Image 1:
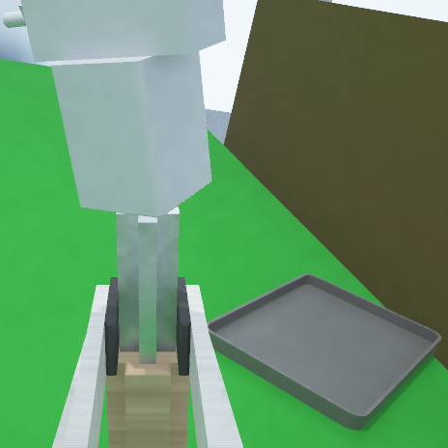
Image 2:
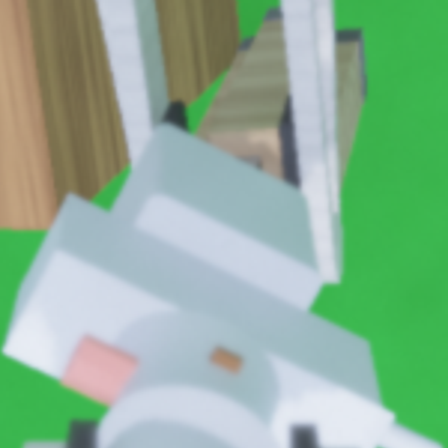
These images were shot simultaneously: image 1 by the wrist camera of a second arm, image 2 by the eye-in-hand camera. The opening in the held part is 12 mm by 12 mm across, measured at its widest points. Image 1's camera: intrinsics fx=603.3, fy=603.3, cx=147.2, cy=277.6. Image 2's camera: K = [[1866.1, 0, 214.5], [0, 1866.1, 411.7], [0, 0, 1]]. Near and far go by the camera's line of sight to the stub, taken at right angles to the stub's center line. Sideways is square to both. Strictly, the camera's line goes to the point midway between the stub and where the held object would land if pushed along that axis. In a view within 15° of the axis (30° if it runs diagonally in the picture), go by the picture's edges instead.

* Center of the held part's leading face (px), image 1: (146, 194)
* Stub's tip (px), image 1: (147, 210)
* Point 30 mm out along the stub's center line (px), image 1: (147, 27)
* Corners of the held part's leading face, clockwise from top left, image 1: (77, 208), (135, 174), (214, 180), (161, 219)
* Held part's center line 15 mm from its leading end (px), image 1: (132, 98)
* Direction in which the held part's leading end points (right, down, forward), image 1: [0.14, 0.87, 0.46]
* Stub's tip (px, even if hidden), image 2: (215, 297)
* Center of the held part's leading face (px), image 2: (196, 230)
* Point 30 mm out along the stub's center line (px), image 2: (166, 426)
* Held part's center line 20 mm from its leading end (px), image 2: (195, 307)
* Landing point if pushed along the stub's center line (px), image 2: (206, 209)
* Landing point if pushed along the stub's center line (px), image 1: (146, 231)
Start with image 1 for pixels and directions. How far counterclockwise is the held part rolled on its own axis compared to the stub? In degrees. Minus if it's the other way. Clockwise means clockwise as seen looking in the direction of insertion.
-34
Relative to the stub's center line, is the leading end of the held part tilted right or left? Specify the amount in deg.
8° right
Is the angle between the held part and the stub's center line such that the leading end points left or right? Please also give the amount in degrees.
8° right
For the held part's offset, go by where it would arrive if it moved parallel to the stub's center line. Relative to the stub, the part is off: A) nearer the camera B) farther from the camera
A
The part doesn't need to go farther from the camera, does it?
Yes, it does.
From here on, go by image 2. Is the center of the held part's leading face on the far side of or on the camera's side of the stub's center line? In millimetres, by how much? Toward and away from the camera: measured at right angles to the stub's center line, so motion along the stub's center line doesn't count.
8.0 mm to the camera's side
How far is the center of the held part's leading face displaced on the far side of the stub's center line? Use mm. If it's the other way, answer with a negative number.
-8.0
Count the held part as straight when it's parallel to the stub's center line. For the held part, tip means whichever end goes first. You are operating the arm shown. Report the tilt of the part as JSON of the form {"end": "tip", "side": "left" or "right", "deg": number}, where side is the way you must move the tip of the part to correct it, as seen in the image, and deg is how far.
{"end": "tip", "side": "right", "deg": 7}
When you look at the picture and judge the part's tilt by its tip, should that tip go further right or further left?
The tip should go further right.
